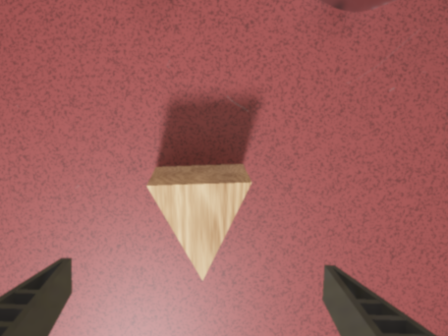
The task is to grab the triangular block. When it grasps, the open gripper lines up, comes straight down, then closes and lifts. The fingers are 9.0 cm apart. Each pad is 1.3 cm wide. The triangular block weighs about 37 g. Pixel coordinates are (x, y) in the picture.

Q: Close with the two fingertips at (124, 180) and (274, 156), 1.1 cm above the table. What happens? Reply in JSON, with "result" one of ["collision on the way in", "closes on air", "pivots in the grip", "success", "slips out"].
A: {"result": "success"}
